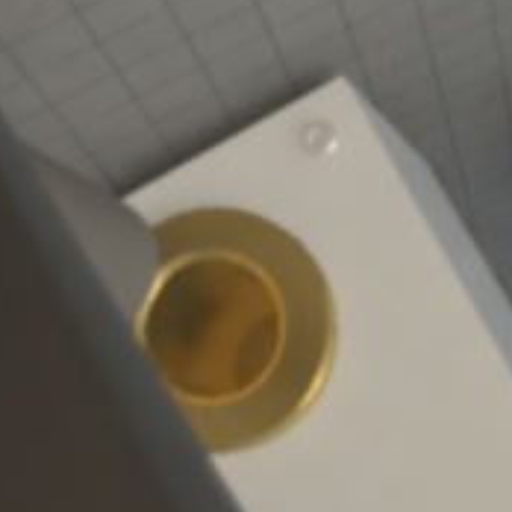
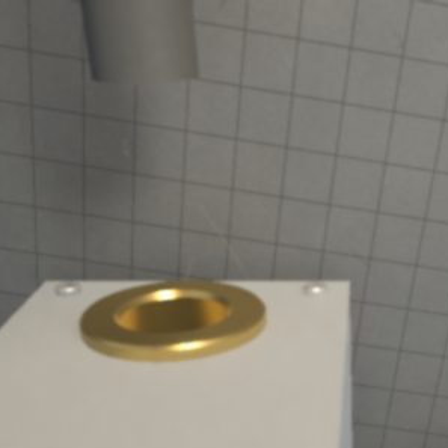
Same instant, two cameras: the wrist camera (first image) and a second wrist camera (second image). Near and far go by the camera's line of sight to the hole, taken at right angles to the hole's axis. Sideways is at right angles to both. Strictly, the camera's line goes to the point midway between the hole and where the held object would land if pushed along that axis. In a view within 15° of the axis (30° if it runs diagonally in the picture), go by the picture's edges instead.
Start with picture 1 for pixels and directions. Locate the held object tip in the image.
[91, 265]

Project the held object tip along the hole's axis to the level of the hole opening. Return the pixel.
[208, 326]

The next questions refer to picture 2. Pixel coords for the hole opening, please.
[173, 310]

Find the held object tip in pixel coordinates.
[146, 76]

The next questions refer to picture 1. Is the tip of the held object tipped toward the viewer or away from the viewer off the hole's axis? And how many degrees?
0 deg

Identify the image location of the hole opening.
[208, 325]

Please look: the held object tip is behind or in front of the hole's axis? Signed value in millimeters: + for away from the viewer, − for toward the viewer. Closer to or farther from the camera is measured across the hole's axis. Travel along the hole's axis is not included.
-0.1

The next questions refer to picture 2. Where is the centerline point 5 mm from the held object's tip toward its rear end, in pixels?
[140, 34]

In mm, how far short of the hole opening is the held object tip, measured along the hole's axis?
32.5 mm

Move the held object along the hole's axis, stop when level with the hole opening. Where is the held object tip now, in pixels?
[174, 310]
